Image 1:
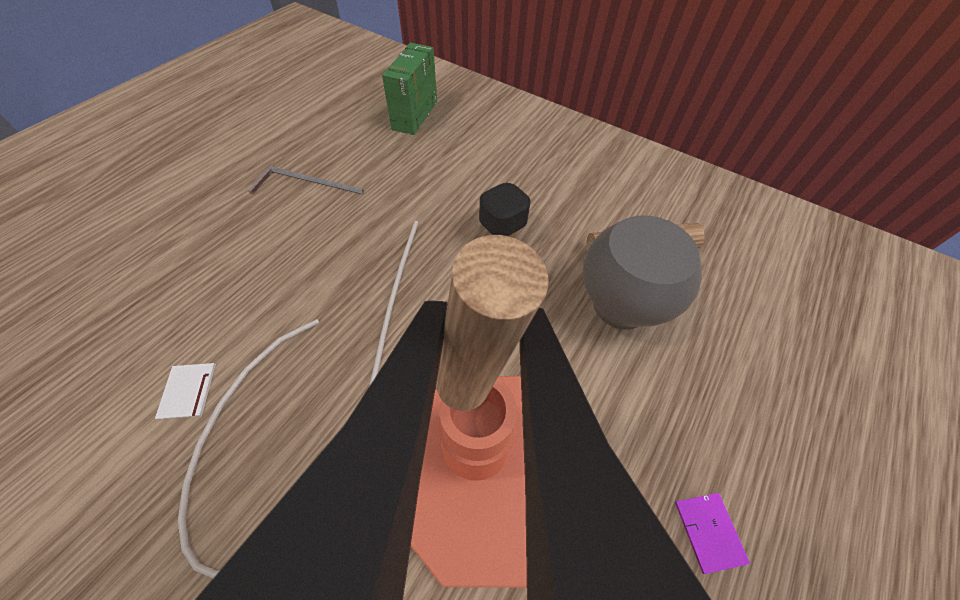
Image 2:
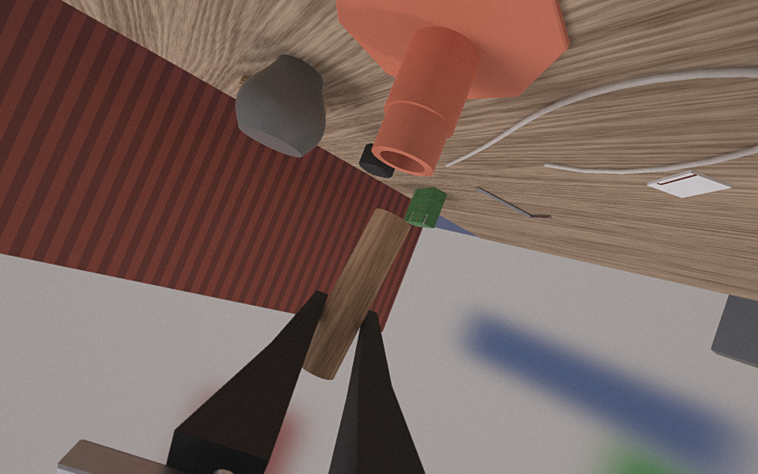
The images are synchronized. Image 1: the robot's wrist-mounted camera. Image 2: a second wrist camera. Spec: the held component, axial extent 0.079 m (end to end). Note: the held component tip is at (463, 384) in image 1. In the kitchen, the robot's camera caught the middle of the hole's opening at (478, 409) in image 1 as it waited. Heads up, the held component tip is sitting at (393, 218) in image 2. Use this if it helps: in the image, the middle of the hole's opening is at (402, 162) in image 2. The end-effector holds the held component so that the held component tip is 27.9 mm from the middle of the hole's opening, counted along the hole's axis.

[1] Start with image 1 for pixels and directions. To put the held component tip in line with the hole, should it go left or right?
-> right
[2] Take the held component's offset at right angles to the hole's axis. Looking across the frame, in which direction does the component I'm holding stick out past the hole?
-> To the left.
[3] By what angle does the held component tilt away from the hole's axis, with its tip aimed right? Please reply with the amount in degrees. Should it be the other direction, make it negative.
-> -6
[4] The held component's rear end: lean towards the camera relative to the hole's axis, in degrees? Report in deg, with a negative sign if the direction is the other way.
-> 6
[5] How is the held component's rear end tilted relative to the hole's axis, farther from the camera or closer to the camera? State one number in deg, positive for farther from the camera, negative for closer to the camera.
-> -6
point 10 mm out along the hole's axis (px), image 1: (478, 401)
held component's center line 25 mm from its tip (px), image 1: (470, 362)
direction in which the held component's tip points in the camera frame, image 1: [-0.13, 0.46, 0.88]
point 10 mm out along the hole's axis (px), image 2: (394, 180)
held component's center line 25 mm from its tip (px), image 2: (369, 263)
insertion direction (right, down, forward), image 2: [0.37, -0.93, 0.05]
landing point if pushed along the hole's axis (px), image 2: (413, 166)
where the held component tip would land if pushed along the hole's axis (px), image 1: (463, 408)
